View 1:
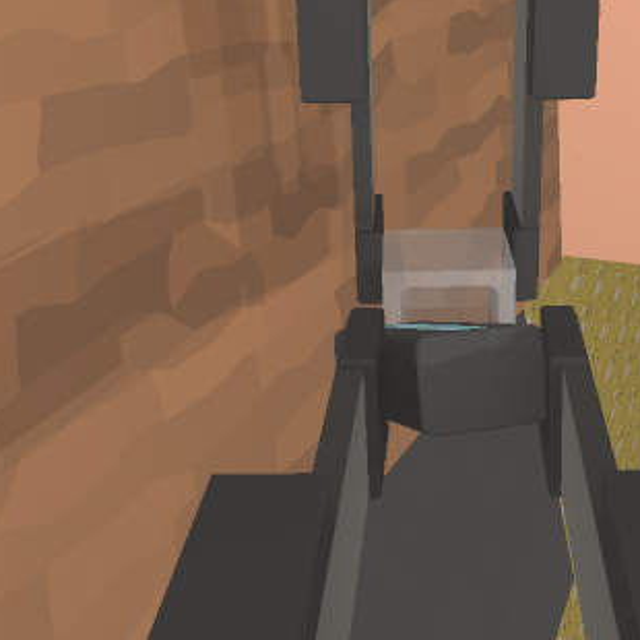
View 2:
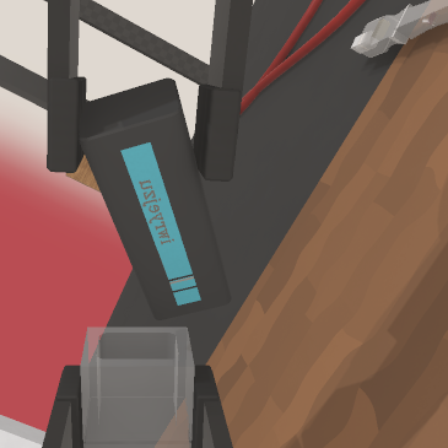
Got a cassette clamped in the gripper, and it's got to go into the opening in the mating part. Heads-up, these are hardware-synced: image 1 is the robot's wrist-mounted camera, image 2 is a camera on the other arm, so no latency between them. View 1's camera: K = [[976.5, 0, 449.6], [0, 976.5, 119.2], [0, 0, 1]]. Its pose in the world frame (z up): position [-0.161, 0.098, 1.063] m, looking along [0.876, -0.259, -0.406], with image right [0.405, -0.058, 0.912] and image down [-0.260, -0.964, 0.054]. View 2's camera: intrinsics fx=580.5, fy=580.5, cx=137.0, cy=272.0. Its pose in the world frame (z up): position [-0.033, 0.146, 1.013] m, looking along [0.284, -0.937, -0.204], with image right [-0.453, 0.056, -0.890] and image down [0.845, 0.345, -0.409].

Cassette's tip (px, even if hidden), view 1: (385, 361)
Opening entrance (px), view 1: (449, 319)
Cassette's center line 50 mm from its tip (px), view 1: (458, 374)
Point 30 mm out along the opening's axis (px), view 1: (456, 382)
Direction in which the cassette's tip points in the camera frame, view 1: [-0.32, 0.18, 0.93]
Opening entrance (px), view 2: (137, 345)
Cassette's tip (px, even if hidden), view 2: (189, 292)
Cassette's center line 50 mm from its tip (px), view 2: (143, 156)
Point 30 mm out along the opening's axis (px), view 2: (137, 250)
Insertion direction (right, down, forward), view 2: [0.00, 0.94, 0.35]
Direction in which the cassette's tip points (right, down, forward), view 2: [0.28, 0.67, 0.69]
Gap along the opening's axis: 16.2 mm
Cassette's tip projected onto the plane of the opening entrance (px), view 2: (188, 342)
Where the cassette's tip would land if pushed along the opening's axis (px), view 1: (386, 328)
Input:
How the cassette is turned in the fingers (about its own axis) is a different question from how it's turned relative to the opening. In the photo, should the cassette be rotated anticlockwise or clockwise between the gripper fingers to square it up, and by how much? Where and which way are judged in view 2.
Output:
It should be rotated 4° clockwise between the fingers.
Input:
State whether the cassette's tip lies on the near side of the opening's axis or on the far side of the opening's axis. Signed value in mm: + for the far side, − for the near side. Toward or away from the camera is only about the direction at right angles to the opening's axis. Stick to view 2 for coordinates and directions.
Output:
2.8
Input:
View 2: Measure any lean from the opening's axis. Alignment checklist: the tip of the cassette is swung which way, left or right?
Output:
right
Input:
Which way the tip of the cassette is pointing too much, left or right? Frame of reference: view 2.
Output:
It points too much to the right.
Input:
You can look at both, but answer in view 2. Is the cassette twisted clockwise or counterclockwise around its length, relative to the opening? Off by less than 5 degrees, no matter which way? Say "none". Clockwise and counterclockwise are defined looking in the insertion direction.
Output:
none
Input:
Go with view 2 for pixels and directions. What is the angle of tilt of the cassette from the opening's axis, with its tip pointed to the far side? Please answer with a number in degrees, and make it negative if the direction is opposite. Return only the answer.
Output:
26
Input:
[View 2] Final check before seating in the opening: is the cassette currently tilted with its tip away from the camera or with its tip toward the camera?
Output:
It is tilted with its tip 26° away from the camera.
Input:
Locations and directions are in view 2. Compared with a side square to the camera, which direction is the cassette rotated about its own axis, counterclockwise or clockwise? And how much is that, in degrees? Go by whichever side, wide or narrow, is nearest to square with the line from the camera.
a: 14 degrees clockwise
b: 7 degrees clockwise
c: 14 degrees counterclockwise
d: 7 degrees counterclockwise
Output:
b
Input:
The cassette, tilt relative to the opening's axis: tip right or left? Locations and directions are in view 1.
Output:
Left
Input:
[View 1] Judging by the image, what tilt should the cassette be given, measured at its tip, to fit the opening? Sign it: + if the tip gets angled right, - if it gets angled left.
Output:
17°
